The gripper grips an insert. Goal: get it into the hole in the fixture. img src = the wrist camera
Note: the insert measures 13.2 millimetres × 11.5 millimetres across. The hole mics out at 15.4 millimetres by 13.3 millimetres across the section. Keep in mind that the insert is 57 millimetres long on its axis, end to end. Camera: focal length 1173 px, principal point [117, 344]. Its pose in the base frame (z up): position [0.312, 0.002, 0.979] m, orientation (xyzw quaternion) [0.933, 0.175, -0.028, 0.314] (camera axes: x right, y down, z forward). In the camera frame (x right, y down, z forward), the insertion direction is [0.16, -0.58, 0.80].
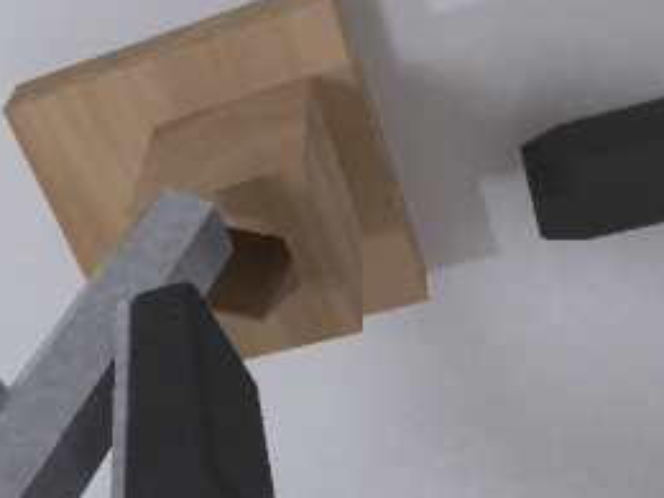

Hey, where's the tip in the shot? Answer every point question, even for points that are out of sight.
[185, 229]
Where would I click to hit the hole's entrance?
[245, 275]
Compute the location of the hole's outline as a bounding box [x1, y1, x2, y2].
[192, 229, 299, 319]
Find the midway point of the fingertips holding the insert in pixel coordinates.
[83, 373]
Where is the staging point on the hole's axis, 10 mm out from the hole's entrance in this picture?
[239, 316]
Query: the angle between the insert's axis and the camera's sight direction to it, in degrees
42
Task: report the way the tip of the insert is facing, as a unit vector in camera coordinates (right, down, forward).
[0.42, -0.63, 0.66]
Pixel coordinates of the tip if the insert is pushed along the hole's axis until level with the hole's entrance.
[193, 197]
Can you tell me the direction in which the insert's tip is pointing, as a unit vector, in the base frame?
[0.21, 0.20, -0.96]
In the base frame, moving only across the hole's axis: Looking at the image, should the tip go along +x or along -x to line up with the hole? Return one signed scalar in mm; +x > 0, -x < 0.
10.7
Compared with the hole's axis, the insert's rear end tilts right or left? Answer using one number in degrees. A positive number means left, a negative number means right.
15
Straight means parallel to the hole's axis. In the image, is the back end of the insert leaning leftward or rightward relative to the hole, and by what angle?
Leftward, 15°
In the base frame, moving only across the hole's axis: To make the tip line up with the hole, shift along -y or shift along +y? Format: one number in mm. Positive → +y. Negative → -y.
-8.3
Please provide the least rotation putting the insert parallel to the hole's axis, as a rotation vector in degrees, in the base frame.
[-12, 12, 0]
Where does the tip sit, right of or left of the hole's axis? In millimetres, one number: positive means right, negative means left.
-8.7
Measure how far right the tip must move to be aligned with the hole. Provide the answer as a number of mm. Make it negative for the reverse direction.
8.7
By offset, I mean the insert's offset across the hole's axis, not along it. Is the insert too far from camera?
No
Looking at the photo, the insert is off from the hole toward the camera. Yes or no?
Yes
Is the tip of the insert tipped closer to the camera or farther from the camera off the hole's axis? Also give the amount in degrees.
9° closer
